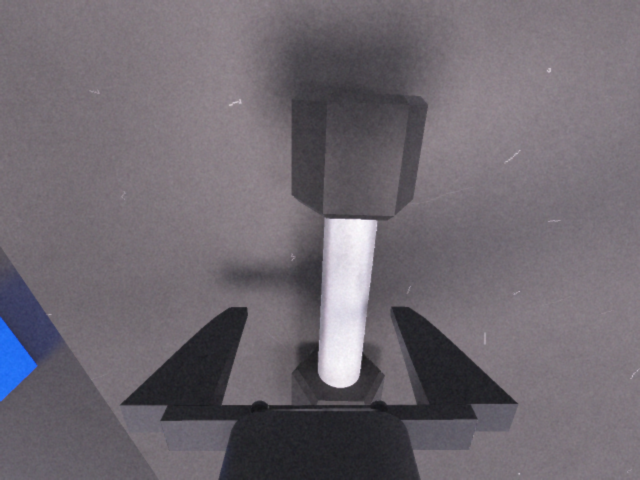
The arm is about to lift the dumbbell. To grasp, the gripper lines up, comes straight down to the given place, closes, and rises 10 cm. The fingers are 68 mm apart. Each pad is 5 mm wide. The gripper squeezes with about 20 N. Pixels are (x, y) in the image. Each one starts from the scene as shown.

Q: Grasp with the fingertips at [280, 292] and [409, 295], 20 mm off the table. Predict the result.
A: It's held firmly, and lifts cleanly.

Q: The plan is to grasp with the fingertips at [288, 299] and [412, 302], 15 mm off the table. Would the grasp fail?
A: No.
